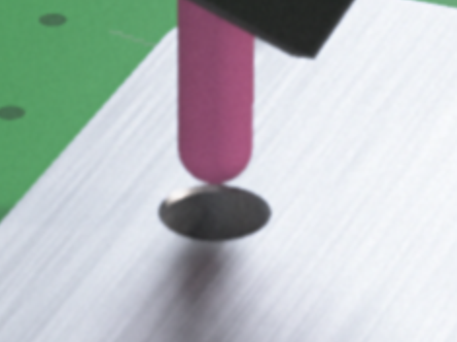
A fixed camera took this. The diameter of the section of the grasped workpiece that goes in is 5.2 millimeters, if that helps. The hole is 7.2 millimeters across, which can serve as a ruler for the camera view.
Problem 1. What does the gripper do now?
It's lined up and straight, so slide it straight in.
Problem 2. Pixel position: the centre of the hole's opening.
(214, 212)
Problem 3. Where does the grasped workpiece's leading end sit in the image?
(215, 179)
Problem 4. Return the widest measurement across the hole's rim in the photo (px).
104
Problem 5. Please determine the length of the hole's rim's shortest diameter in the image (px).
52
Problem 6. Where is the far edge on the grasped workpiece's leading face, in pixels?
(215, 170)
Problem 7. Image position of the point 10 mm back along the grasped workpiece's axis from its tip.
(215, 47)
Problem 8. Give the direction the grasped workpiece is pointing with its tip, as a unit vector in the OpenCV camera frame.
[-0.01, 0.81, 0.59]
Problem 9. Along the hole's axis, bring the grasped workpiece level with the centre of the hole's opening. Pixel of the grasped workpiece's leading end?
(214, 212)
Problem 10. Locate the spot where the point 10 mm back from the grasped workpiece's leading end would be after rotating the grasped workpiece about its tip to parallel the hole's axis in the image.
(215, 47)
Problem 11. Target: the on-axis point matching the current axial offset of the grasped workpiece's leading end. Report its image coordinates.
(214, 179)
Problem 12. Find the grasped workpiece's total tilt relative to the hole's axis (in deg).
0
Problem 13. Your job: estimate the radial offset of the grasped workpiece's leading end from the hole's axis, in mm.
0
